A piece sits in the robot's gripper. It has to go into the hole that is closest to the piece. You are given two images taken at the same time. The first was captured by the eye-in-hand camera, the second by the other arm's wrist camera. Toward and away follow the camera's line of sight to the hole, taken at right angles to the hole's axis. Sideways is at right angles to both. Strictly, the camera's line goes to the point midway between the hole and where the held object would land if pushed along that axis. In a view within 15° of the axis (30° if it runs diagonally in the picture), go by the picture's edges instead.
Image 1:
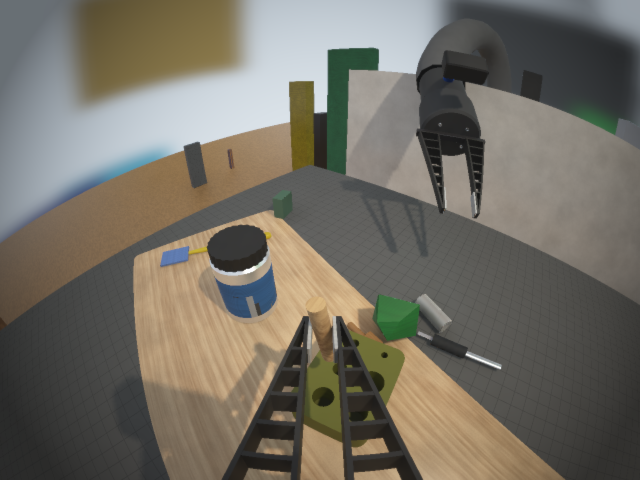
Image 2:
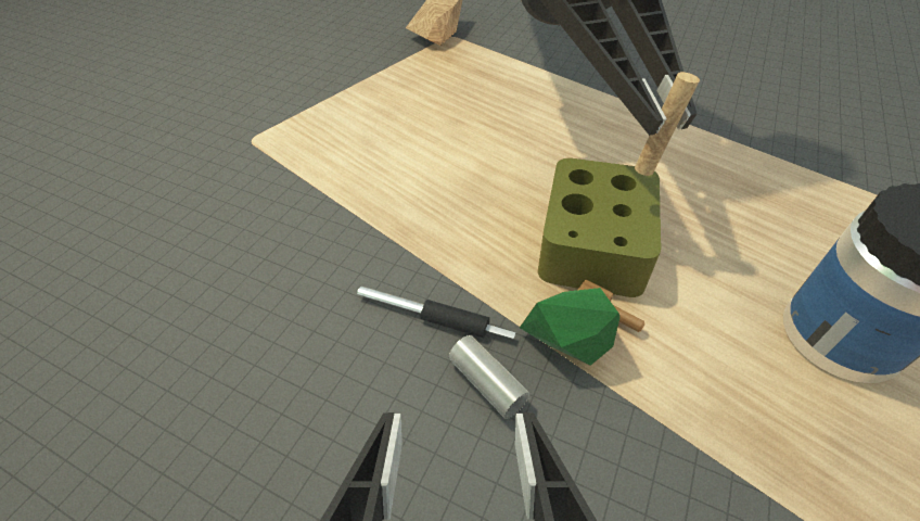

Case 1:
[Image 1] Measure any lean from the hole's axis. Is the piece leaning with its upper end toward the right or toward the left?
Its upper end is leaning toward the left.
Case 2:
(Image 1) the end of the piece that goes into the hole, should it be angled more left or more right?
left
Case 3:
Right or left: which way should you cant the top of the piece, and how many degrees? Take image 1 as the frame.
Right, 9 degrees
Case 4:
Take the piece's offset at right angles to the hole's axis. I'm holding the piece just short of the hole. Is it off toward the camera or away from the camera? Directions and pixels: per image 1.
It's off toward the camera.
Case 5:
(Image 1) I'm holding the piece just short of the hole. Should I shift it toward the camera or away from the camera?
I should shift it away from the camera.
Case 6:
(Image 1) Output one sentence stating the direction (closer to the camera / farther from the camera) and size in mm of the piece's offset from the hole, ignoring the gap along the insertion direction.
The piece is 2.8 mm closer to the camera.
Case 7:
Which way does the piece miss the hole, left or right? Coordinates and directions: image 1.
left
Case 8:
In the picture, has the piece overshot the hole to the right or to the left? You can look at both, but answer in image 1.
It has overshot to the left.
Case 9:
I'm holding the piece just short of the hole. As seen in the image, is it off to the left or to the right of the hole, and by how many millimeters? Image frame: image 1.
To the left, 7.1 mm
